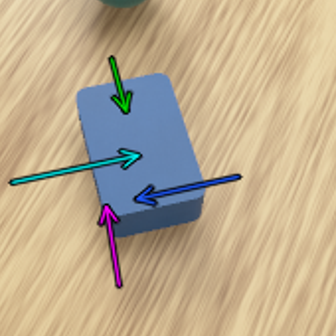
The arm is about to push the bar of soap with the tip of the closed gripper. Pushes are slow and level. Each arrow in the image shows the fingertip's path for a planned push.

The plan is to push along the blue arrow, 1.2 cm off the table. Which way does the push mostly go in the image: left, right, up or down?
left

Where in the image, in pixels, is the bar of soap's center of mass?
[138, 154]

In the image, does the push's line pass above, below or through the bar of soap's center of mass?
Below it

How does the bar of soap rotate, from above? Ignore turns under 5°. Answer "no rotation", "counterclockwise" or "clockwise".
clockwise
